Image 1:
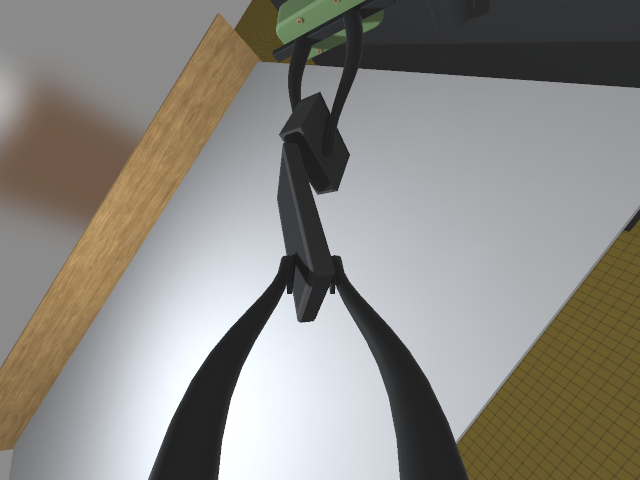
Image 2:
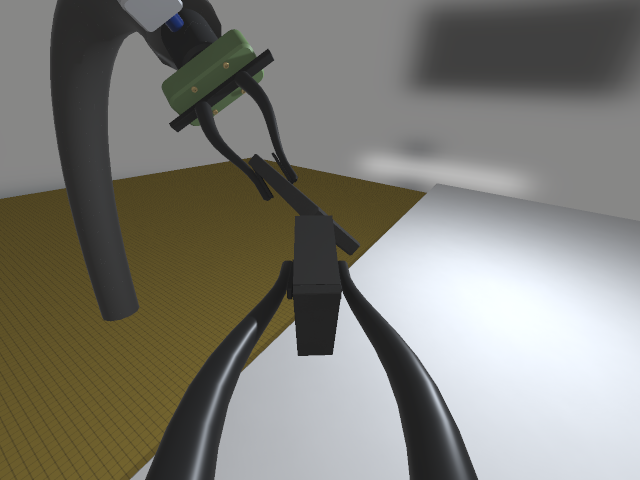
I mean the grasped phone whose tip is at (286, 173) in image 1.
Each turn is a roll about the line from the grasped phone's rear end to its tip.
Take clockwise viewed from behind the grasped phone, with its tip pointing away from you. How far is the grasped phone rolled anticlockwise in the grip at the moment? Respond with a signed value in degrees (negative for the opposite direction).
-11

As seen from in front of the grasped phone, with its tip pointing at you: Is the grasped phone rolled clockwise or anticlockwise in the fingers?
anticlockwise
